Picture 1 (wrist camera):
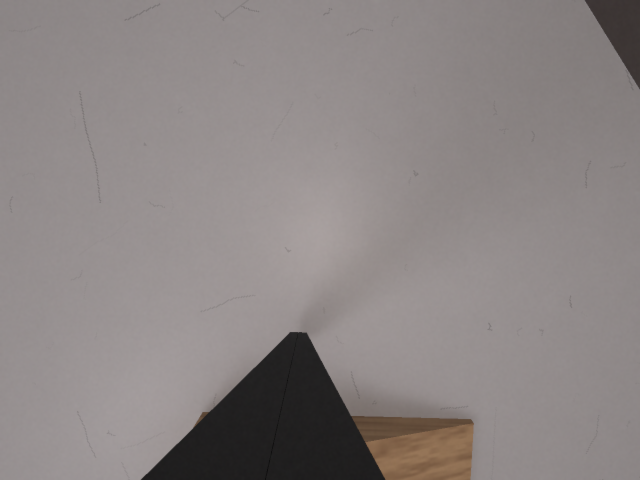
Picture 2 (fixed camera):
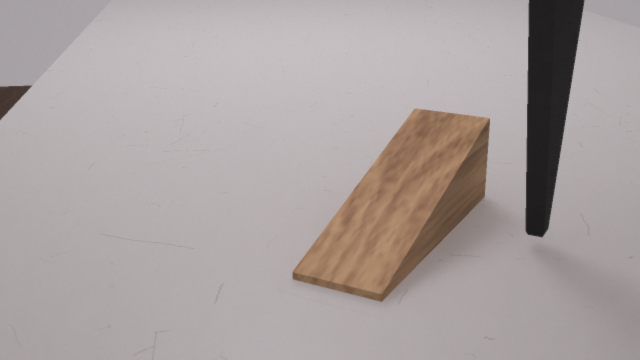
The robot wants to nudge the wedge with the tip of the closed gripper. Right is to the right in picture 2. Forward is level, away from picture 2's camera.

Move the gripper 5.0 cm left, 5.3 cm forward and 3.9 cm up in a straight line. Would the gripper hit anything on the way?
Yes.
